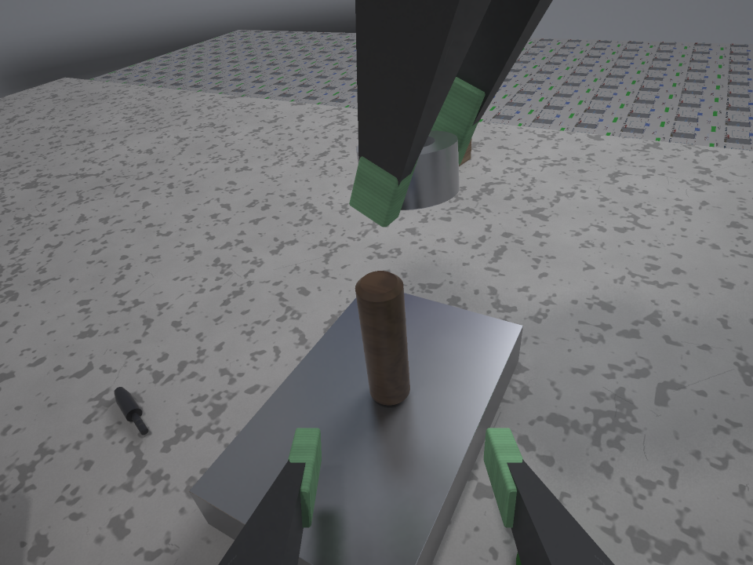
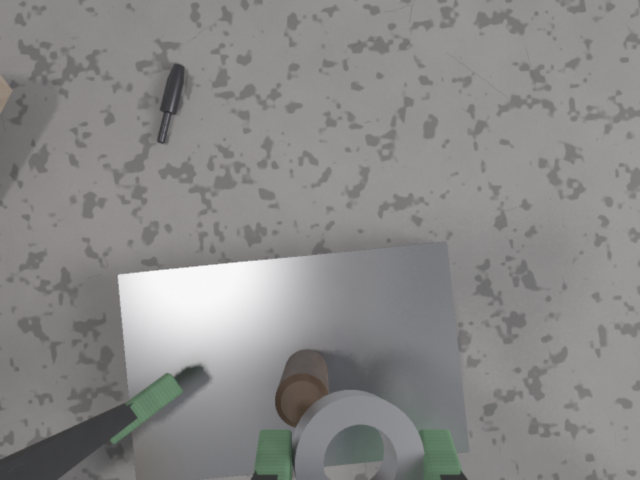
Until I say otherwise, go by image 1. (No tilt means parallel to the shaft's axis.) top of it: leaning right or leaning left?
left
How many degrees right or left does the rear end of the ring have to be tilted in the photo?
2° right.
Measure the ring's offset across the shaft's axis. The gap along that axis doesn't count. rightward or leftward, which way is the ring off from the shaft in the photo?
rightward
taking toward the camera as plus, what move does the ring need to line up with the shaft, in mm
+7.5 mm
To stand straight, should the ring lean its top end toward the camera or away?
toward
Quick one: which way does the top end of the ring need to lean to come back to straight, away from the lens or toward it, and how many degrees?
Toward the lens, 8°
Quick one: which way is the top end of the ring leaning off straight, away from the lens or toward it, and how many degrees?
Away from the lens, 8°
